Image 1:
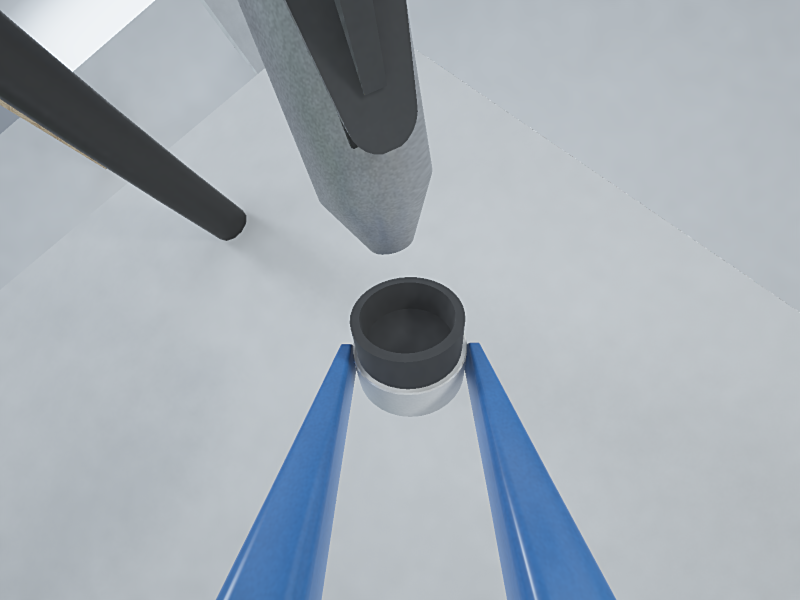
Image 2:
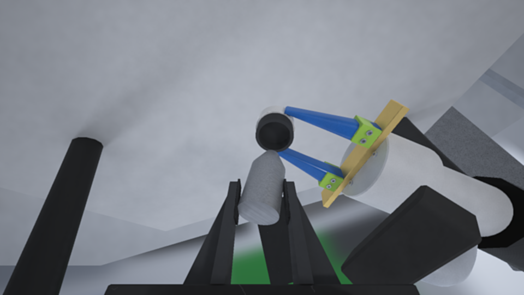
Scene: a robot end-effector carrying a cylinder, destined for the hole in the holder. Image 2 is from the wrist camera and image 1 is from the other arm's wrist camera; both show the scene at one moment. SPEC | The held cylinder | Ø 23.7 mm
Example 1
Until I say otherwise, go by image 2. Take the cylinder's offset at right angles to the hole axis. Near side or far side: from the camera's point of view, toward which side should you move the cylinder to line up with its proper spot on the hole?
Near side
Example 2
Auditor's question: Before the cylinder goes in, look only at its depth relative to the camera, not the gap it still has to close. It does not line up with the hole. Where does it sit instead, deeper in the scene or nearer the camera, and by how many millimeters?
Deeper in the scene, 2.1 mm
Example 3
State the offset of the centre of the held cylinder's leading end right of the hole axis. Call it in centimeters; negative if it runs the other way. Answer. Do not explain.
-0.10
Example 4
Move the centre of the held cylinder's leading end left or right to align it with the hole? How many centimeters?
right, 0.10 cm
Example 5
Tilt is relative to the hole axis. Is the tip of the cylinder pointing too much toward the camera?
Yes
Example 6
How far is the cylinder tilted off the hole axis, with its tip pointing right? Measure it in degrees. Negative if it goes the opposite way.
5.6
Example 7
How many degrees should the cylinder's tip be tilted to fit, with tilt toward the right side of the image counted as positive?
-5.6°
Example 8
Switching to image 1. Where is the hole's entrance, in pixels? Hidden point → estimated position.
(406, 314)
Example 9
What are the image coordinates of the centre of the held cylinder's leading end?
(391, 241)
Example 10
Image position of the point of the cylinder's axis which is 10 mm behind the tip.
(380, 201)
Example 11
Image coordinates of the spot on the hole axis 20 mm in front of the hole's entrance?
(402, 256)
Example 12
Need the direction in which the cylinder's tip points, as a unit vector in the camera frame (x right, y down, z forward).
[0.22, 0.74, 0.64]
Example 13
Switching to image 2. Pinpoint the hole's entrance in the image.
(274, 136)
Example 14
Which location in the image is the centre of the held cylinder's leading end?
(271, 155)
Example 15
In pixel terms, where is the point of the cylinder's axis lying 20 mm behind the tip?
(266, 175)
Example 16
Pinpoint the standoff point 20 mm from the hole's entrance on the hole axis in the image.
(273, 149)
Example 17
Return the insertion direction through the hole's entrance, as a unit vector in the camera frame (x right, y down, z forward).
[0.10, -0.54, 0.83]
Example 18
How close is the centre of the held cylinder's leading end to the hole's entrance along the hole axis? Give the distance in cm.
2.43 cm
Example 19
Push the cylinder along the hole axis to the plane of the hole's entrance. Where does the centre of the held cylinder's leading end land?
(273, 138)
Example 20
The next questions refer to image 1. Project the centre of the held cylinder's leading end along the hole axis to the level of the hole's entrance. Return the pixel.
(398, 313)
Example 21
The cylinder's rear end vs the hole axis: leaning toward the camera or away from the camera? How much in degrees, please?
away, 3.8°
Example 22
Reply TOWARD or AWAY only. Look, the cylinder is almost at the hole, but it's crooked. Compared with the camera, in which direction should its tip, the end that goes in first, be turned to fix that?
AWAY
